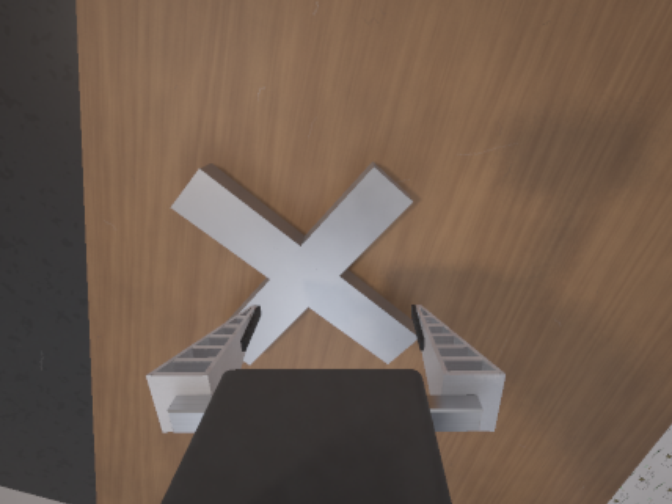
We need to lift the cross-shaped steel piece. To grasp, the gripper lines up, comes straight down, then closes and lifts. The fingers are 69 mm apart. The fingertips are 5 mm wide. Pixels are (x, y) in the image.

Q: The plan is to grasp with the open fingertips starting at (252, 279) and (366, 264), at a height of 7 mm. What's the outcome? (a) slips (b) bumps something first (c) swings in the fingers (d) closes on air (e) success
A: e
